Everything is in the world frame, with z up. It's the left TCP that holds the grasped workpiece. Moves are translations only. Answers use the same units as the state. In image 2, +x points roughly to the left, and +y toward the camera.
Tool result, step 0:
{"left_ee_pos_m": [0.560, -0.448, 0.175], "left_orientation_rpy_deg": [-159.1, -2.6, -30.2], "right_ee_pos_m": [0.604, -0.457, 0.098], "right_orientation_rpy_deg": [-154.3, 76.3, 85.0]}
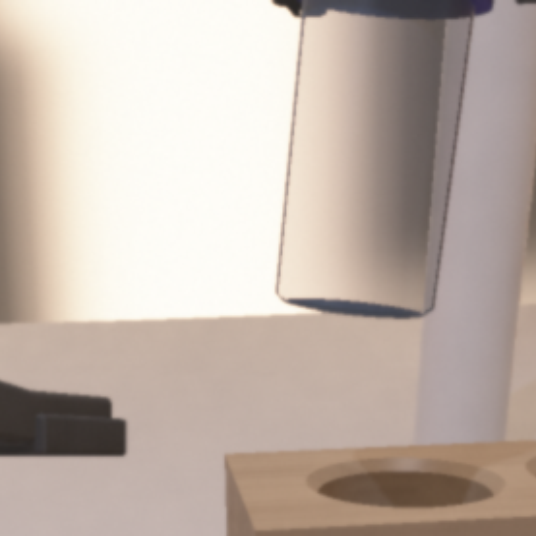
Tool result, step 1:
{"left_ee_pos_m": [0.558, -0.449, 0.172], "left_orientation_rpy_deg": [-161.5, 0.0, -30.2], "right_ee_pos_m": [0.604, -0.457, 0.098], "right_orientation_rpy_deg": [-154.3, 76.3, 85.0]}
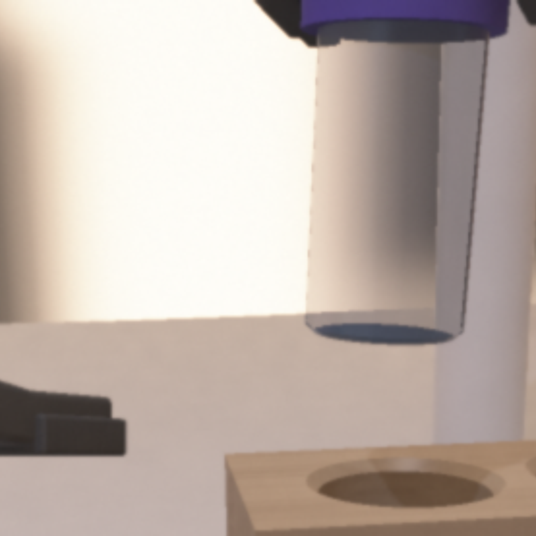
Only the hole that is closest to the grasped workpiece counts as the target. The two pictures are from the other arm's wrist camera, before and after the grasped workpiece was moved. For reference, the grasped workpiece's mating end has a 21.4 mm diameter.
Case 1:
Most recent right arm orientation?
[-154.3, 76.3, 85.0]
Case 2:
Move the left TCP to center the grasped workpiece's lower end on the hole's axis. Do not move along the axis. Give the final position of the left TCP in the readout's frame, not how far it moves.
[0.555, -0.448, 0.172]
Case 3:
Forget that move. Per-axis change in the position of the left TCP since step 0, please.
[-0.002, -0.001, -0.003]
